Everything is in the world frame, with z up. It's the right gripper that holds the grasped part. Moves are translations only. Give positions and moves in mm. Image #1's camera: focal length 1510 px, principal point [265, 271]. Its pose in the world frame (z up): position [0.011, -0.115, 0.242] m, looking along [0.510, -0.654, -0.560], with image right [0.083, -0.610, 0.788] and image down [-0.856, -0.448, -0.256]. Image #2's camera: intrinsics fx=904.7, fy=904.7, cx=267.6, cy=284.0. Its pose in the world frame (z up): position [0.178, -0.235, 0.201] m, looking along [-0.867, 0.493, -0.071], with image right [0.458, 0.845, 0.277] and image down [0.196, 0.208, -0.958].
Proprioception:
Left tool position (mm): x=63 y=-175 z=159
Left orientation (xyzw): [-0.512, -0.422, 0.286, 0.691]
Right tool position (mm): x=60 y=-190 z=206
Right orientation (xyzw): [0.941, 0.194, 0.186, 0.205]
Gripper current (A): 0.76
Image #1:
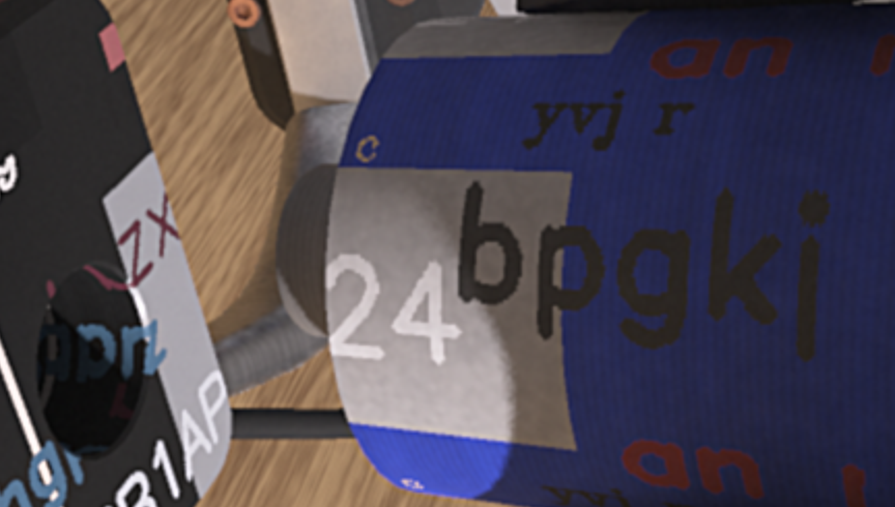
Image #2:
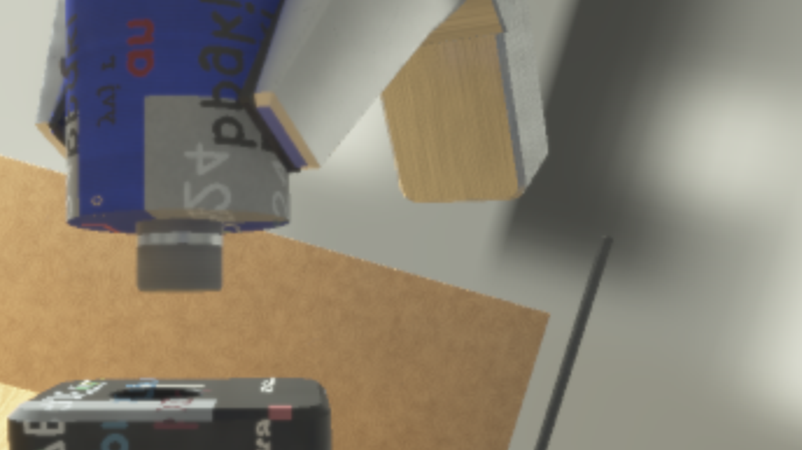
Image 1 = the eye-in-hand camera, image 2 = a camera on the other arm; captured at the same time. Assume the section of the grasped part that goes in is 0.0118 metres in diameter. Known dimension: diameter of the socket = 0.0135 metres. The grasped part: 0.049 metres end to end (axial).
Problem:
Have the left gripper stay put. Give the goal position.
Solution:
x=63 y=-175 z=159
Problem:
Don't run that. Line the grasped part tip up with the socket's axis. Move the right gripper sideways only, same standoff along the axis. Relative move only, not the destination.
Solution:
x=-9 y=0 z=-2
